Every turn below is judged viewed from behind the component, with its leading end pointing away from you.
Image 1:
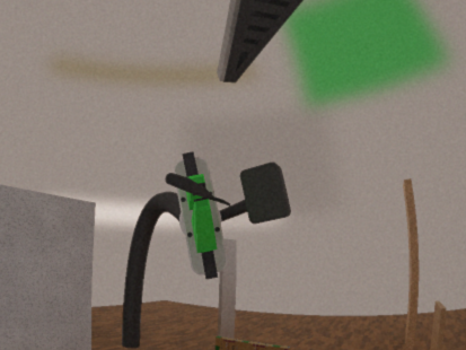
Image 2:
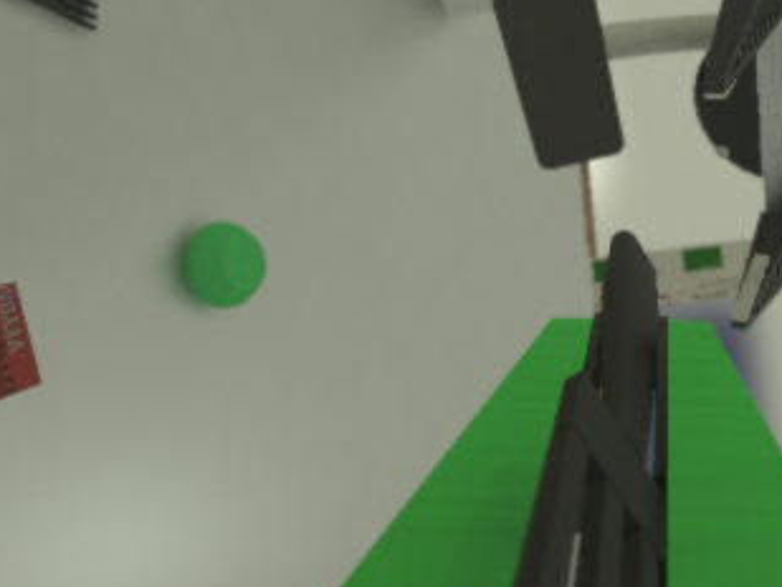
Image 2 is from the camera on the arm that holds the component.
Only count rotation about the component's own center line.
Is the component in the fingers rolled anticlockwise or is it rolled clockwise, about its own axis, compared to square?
Anticlockwise
